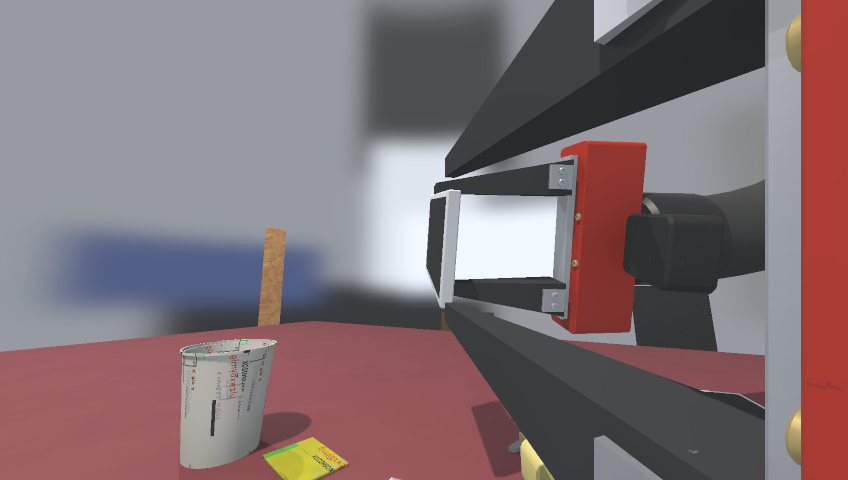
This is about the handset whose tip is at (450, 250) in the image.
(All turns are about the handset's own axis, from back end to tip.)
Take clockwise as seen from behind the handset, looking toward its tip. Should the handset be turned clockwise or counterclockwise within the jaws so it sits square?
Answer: clockwise
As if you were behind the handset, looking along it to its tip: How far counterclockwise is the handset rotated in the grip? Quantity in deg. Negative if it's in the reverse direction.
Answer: 3
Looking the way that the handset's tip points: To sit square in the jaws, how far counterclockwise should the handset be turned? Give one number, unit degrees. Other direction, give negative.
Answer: -3
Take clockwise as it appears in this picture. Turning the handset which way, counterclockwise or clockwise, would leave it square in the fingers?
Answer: counterclockwise
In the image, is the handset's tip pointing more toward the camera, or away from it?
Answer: toward
